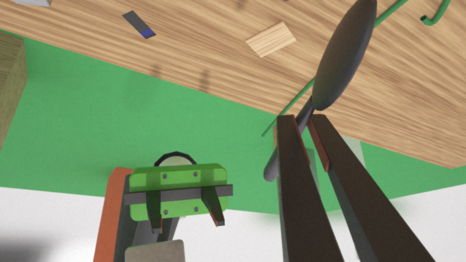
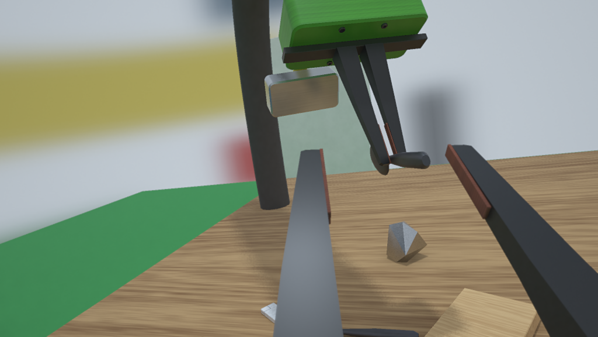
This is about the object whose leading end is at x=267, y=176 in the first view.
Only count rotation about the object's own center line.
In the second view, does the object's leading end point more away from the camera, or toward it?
Toward
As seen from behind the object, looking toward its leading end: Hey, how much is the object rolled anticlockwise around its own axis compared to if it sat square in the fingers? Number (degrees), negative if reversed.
-10
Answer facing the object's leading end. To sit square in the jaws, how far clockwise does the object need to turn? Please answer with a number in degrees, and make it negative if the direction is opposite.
+10
